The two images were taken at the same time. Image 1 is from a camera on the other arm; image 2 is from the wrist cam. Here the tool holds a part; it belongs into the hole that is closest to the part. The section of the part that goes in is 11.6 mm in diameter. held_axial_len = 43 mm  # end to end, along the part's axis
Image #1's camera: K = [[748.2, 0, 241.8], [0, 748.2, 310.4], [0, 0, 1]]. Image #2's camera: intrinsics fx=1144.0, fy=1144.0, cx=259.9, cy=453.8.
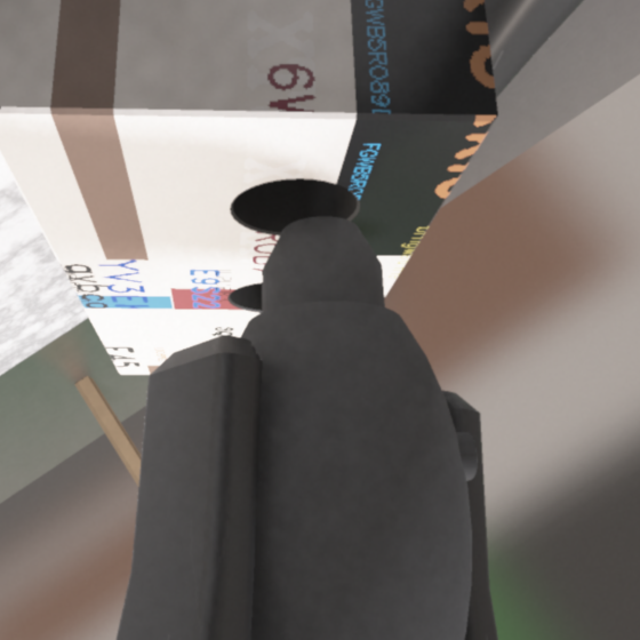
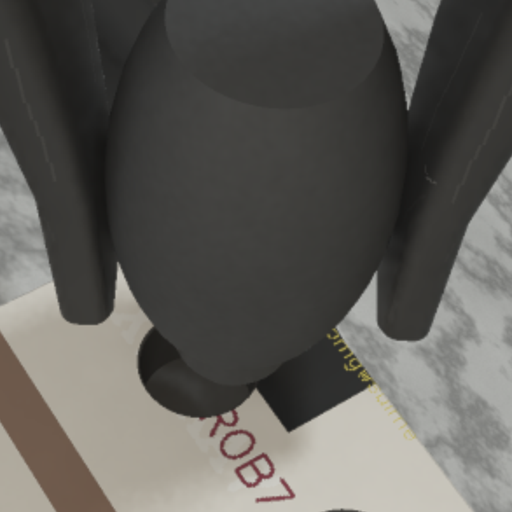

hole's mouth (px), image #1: (294, 209)
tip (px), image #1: (320, 233)
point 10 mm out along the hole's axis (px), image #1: (296, 307)
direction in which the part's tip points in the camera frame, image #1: [0.00, -0.95, 0.31]
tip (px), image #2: (230, 352)
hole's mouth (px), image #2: (199, 362)
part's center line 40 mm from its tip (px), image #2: (270, 61)
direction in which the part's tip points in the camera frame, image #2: [-0.09, 0.42, 0.90]
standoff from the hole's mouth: 2 mm
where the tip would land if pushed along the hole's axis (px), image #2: (229, 361)
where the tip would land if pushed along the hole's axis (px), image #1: (319, 216)
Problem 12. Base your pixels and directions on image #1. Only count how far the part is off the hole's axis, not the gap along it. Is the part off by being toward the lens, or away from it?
Away from the lens, 2 mm.
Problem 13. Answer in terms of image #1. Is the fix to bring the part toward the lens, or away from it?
Toward the lens, 2 mm.
